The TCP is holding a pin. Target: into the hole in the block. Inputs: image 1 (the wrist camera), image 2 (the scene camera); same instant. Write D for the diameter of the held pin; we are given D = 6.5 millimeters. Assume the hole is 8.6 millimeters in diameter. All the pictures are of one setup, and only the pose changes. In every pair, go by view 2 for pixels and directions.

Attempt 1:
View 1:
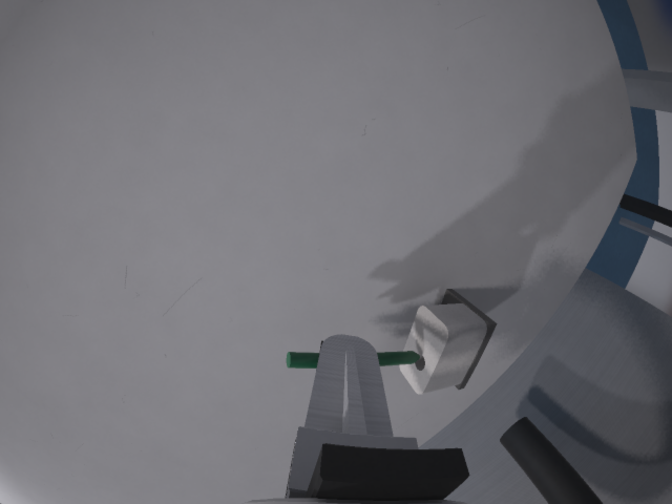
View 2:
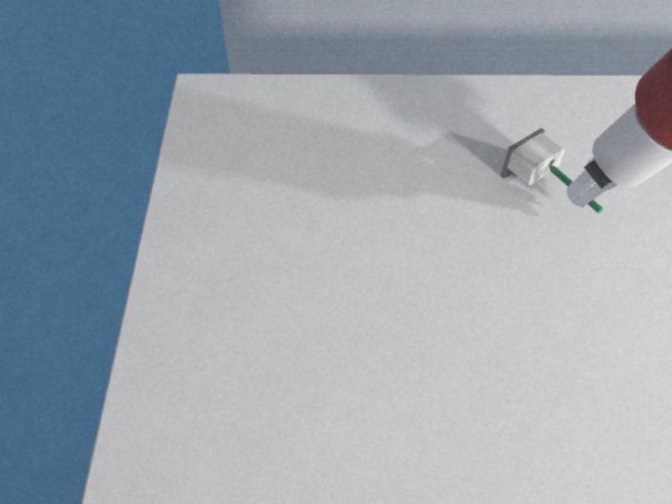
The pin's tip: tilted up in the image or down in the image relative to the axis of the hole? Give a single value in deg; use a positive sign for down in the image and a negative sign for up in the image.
-3
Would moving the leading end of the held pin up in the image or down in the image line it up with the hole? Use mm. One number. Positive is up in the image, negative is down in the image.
2.8
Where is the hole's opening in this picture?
[551, 163]
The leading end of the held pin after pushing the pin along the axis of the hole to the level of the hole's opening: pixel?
[548, 165]
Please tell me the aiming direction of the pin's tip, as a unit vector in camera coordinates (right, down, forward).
[-0.52, -0.67, 0.52]

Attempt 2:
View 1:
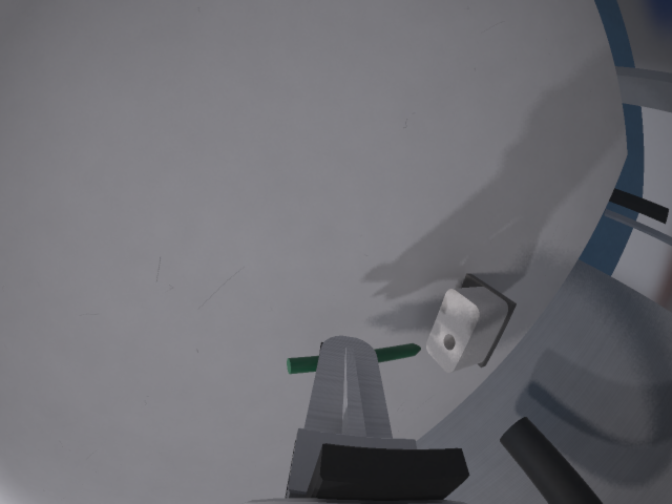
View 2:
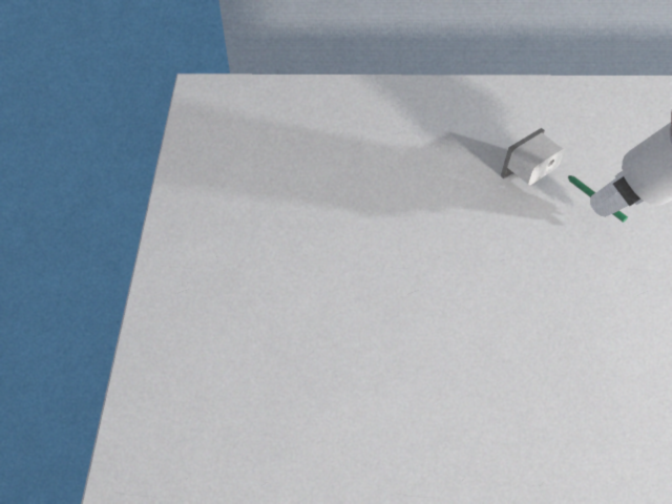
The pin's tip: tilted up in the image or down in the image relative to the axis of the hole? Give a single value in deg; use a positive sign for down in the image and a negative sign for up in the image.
0
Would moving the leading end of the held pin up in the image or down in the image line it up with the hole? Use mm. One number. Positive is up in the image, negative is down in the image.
0.0
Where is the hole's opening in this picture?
[551, 163]
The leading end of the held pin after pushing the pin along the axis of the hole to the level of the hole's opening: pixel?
[551, 163]
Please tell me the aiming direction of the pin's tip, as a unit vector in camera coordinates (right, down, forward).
[-0.60, -0.64, 0.48]
